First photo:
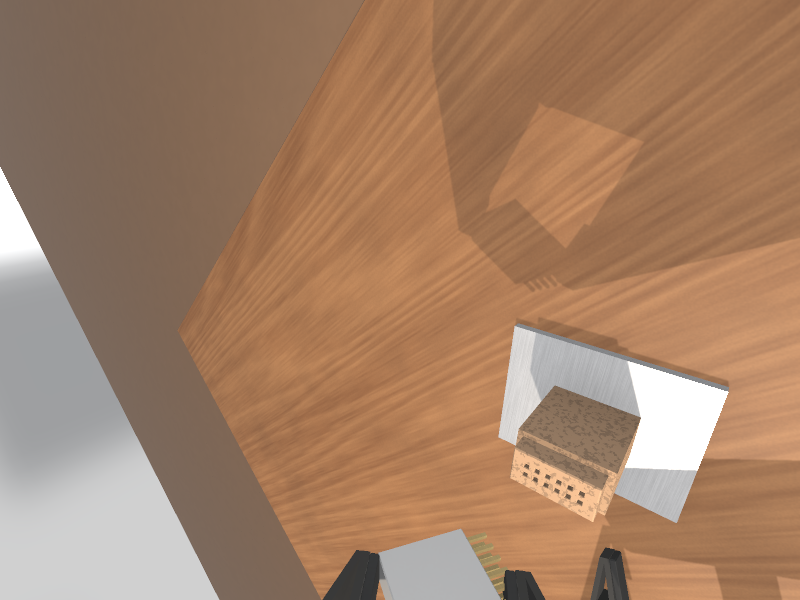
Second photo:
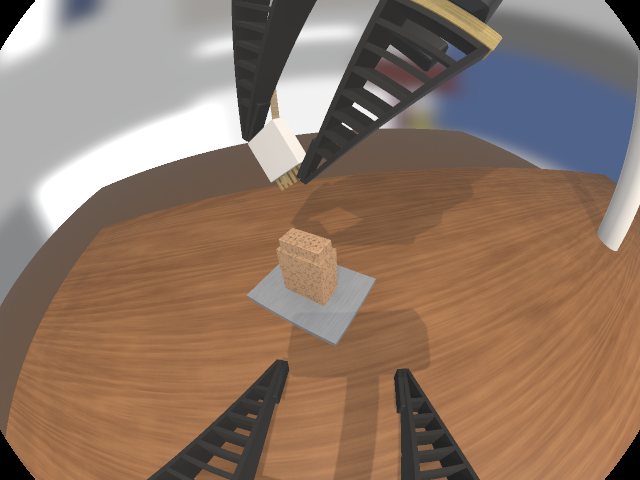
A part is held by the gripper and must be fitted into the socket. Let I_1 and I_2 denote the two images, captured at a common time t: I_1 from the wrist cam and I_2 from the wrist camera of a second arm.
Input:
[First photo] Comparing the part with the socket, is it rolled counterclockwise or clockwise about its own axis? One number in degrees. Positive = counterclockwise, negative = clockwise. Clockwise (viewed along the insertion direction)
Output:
+2
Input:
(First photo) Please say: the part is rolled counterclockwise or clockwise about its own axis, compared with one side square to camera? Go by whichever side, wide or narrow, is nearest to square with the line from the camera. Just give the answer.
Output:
Counterclockwise
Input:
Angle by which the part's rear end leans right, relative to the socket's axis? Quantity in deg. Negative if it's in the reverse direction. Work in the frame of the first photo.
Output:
-31
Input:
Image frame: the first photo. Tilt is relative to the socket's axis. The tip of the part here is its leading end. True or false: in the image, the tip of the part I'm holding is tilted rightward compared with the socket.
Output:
True
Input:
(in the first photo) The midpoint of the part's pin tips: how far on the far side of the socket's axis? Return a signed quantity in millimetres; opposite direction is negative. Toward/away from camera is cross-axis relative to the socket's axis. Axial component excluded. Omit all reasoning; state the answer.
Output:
+1
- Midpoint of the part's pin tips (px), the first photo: x=502, y=568
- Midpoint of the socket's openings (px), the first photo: x=551, y=483
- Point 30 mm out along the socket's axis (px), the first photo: x=510, y=551
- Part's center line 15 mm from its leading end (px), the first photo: x=449, y=586
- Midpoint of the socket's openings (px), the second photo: x=304, y=239
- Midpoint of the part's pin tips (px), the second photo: x=295, y=182
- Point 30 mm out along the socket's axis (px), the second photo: x=297, y=191
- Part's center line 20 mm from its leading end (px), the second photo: x=275, y=147
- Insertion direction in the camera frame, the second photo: [0.07, 0.79, 0.61]
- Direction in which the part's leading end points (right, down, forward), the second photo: [0.50, 0.83, 0.26]
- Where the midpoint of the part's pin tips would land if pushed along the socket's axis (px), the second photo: x=303, y=240
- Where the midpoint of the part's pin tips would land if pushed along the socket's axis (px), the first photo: x=552, y=486
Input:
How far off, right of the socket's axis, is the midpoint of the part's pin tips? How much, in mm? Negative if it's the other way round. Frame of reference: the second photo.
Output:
0
